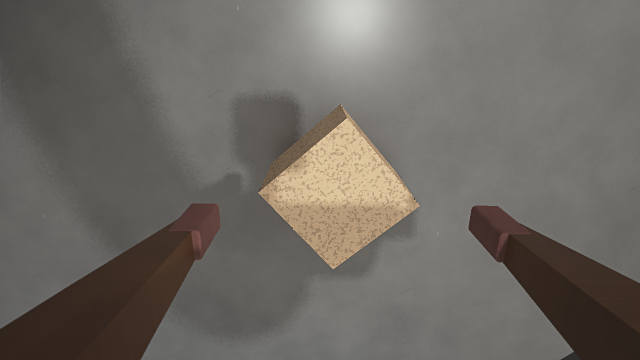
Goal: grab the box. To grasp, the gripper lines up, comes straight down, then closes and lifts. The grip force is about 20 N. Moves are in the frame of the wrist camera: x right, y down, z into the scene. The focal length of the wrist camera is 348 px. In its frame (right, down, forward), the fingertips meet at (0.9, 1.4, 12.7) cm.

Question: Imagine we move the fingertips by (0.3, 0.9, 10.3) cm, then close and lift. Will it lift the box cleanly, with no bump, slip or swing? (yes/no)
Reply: no

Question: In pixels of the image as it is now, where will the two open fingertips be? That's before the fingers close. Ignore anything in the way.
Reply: (269, 213) and (406, 214)
